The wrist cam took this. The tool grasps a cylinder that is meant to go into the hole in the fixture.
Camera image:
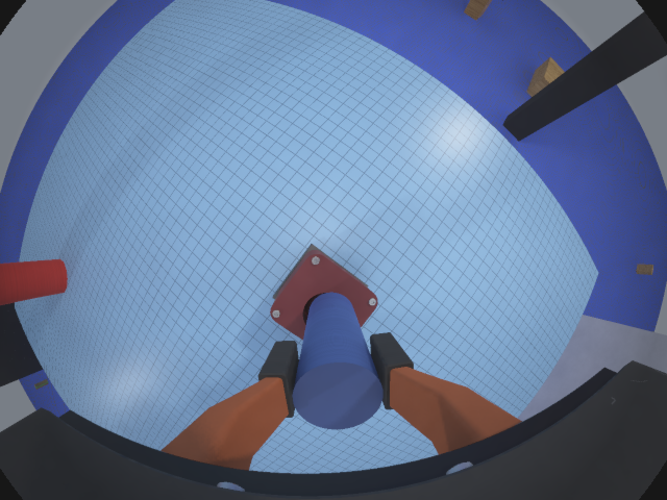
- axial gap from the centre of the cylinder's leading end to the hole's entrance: 3.0 mm
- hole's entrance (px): (325, 314)
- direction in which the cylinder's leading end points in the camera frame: [-0.02, -0.08, 1.00]

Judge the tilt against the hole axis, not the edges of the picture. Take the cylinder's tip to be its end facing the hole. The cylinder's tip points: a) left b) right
b
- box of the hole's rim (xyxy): [302, 292, 347, 335]
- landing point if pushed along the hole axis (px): (331, 312)

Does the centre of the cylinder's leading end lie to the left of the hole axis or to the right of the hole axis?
right

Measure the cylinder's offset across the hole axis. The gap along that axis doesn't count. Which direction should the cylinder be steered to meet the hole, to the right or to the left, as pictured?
It should be steered to the left.
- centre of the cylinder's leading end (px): (331, 314)
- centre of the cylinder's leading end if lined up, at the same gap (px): (325, 316)
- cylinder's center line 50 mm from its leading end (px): (334, 348)
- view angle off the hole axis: 19°
